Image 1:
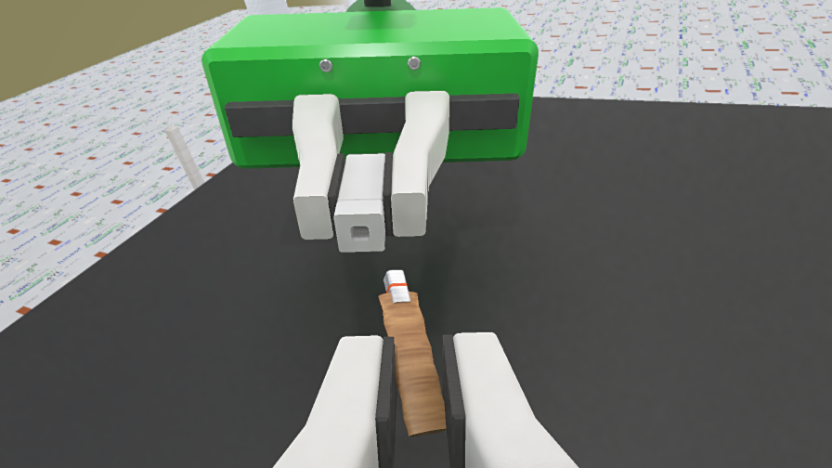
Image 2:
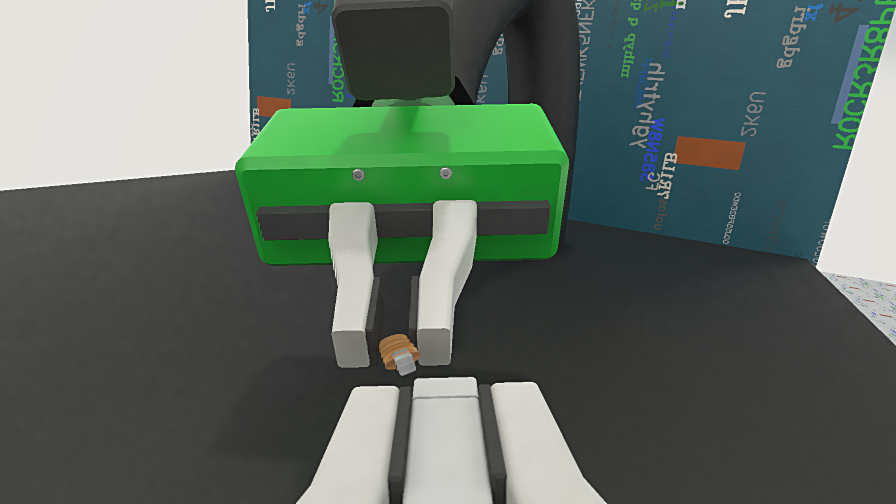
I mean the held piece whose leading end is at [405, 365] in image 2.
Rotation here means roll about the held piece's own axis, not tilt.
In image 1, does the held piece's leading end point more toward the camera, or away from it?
away
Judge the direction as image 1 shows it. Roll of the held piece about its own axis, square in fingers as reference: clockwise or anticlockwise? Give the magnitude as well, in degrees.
17.1° clockwise
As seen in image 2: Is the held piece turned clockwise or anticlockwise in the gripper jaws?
anticlockwise
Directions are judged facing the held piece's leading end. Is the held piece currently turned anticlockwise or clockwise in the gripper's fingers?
anticlockwise
